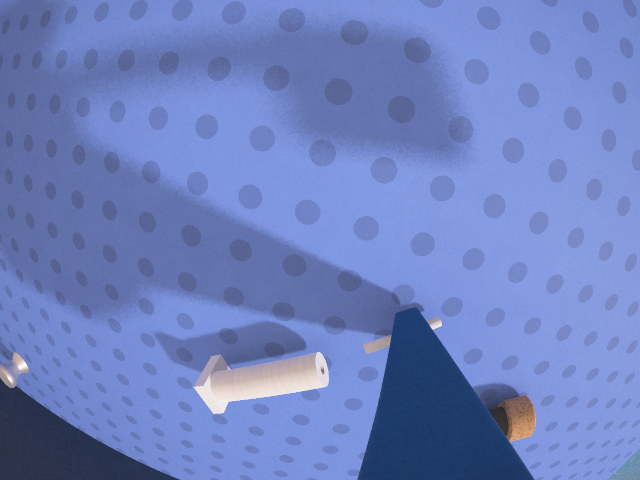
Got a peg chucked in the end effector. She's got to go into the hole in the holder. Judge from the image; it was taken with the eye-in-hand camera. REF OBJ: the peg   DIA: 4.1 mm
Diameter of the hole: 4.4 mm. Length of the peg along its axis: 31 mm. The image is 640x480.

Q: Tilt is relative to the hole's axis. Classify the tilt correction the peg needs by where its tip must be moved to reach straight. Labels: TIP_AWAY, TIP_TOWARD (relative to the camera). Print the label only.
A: TIP_AWAY

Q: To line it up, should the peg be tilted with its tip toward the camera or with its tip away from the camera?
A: Tilt it 6° with its tip away from the camera.

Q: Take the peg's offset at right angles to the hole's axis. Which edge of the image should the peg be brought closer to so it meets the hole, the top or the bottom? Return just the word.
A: bottom

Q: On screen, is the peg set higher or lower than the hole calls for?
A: higher

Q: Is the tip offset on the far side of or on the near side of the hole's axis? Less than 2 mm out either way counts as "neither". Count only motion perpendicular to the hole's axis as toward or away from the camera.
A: neither

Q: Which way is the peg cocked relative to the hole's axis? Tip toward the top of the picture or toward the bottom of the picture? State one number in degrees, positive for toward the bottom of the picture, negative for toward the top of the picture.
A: +5

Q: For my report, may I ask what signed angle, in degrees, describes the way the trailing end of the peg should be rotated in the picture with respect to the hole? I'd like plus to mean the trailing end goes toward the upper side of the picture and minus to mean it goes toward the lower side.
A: -5°
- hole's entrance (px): [322, 369]
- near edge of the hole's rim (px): [320, 369]
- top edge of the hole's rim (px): [321, 363]
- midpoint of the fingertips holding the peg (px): [411, 327]
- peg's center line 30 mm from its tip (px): [438, 321]
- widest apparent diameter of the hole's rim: 11 px
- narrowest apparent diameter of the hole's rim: 3 px
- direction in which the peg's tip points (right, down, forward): [-0.93, 0.35, 0.08]
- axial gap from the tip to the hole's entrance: 18.0 mm
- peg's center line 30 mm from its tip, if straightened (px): [441, 327]
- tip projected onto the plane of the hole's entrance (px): [320, 359]
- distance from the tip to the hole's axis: 3.9 mm
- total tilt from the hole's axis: 8 deg
